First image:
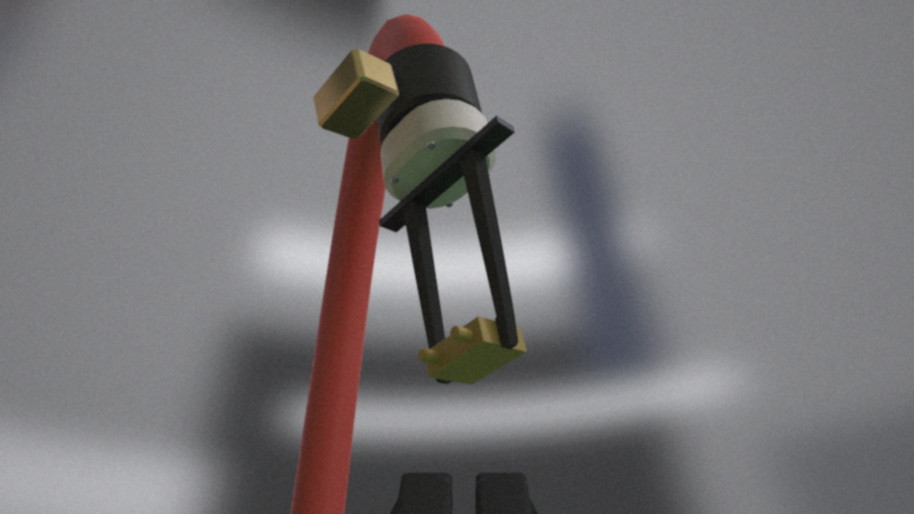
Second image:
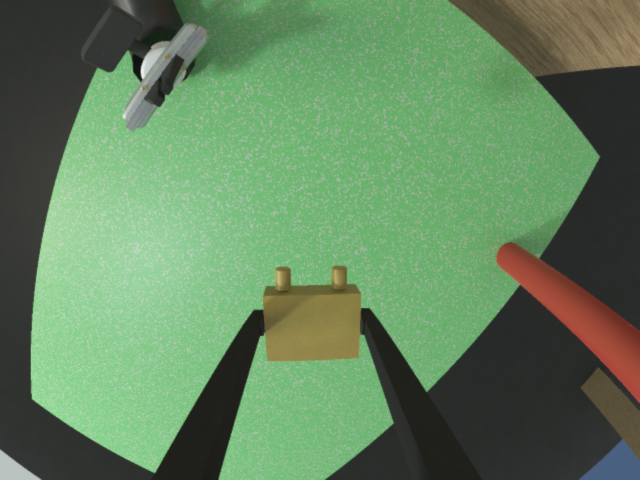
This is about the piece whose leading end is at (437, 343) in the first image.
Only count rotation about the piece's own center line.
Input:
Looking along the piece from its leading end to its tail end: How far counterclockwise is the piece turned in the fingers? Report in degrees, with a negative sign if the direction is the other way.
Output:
+3
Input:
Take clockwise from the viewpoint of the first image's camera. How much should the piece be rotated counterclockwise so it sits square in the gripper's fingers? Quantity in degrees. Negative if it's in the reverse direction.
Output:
-3
